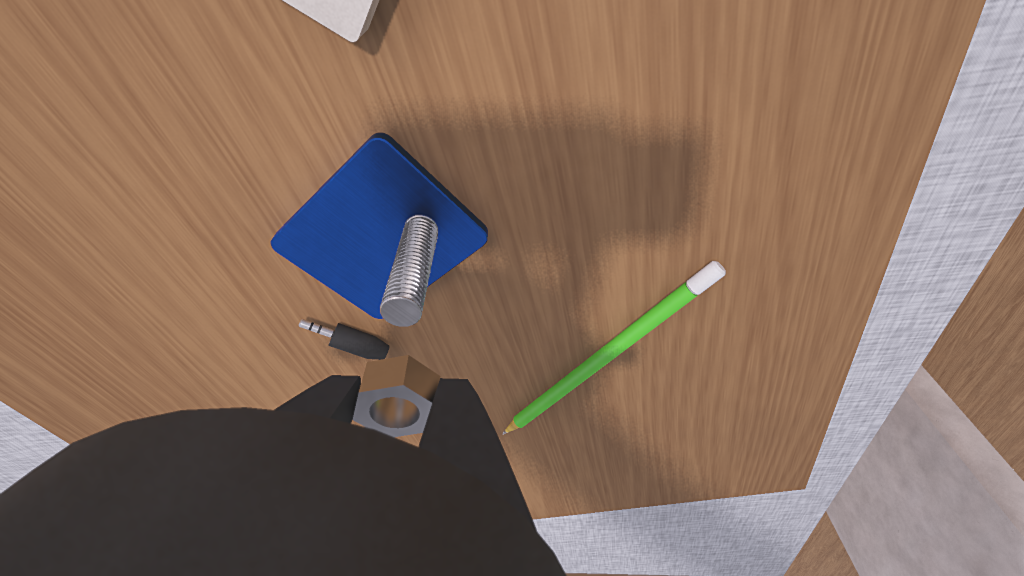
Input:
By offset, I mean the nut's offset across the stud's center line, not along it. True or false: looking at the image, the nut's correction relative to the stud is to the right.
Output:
False

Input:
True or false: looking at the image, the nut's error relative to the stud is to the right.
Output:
True

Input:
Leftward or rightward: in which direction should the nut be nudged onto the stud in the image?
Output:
Leftward

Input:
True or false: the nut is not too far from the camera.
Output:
False

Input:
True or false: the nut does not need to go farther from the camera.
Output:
True

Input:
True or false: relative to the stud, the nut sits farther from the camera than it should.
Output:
True

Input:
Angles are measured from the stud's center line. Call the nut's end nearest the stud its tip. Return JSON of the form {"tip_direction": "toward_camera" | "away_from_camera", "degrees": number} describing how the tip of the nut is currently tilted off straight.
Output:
{"tip_direction": "away_from_camera", "degrees": 3.3}
